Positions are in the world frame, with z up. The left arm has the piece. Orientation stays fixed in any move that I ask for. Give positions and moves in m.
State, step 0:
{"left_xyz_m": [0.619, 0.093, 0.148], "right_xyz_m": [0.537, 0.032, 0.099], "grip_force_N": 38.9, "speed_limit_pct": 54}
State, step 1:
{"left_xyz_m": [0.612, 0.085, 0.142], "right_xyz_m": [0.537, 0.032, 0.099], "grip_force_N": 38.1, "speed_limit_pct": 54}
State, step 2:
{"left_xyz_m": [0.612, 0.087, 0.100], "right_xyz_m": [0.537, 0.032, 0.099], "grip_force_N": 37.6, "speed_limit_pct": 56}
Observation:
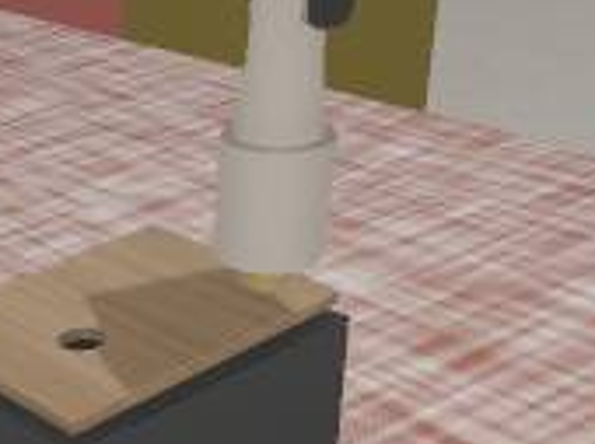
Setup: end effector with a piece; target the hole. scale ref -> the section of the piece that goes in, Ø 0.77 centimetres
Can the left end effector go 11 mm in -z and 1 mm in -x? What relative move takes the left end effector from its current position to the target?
[-0.001, 0.000, -0.011]
